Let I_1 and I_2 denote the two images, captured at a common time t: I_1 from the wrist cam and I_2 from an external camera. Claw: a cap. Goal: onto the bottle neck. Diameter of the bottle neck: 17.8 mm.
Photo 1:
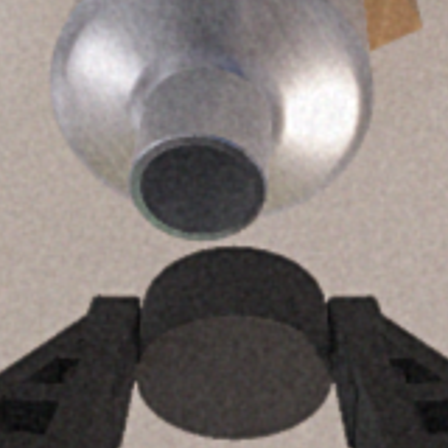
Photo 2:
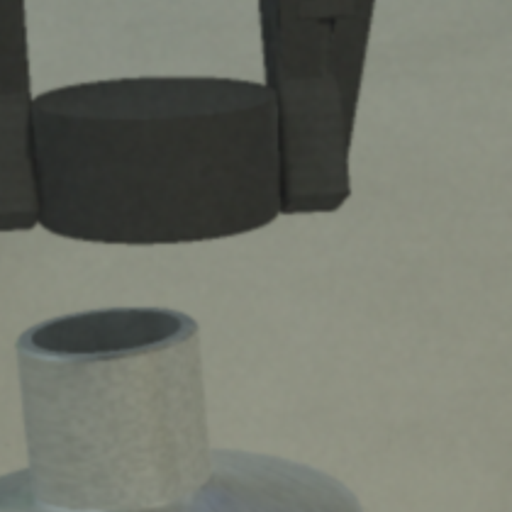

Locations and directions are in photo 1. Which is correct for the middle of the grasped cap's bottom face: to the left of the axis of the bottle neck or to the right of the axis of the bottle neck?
Right
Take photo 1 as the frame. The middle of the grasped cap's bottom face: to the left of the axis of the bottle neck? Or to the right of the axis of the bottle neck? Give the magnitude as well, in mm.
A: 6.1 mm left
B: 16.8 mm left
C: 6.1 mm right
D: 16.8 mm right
C
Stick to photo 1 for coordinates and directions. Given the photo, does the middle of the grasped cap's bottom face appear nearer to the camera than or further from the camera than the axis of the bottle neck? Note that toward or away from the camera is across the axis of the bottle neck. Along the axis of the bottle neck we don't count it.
Further
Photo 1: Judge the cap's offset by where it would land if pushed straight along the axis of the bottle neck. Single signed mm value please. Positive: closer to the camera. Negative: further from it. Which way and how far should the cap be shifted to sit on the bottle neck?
7.9
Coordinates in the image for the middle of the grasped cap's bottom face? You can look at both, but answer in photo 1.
[234, 311]
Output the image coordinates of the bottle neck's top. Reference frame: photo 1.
[197, 191]
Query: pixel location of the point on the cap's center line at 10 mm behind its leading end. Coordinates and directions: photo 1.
[234, 374]
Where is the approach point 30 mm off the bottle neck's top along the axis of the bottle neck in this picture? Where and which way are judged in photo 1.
[172, 374]
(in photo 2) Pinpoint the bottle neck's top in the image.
[106, 331]
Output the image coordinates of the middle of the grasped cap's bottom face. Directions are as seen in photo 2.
[159, 217]
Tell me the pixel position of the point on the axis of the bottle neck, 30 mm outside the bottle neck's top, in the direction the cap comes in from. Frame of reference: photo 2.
[74, 23]
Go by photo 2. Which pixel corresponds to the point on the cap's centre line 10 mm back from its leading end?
[155, 110]
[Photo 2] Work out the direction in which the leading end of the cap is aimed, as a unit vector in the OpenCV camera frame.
[0.03, 0.97, 0.25]
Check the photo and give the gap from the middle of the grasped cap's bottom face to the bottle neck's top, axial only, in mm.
12.6
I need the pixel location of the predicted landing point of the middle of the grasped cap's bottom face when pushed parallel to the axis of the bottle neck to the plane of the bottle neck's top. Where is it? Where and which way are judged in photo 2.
[171, 347]
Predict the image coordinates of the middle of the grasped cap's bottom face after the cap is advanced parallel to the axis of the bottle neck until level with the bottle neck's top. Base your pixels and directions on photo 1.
[239, 242]
